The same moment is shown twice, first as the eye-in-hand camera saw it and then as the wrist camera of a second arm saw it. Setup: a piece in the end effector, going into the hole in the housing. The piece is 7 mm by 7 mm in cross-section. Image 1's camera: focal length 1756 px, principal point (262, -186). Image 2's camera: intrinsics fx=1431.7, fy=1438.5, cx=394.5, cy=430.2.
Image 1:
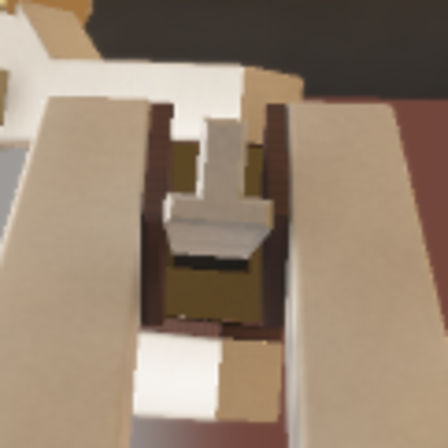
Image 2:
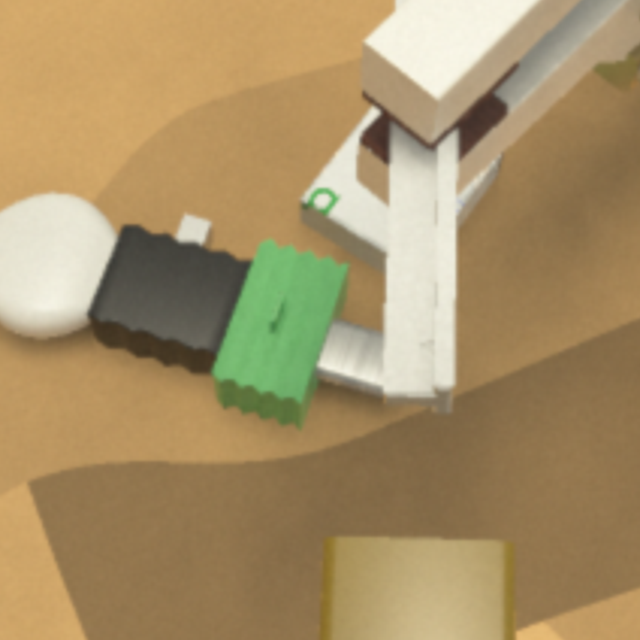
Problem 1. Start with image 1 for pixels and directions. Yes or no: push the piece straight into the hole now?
Yes. It's lined up and straight, so slide it straight in.
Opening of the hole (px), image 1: (213, 231)
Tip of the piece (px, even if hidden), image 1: (212, 218)
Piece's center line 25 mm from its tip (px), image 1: (216, 200)
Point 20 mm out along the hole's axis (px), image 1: (214, 220)
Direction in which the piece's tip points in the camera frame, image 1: [-0.04, 0.28, 0.96]
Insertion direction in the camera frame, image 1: [-0.03, 0.28, 0.96]
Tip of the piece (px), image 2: (417, 401)
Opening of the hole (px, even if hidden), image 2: (417, 564)
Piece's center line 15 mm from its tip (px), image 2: (420, 268)
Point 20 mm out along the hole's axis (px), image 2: (421, 374)
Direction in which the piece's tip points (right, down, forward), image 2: [-0.03, 0.93, -0.36]
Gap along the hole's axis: 17 mm
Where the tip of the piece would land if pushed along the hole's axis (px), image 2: (413, 564)
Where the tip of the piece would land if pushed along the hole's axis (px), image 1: (212, 227)
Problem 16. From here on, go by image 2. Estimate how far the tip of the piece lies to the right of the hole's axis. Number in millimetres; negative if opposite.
0
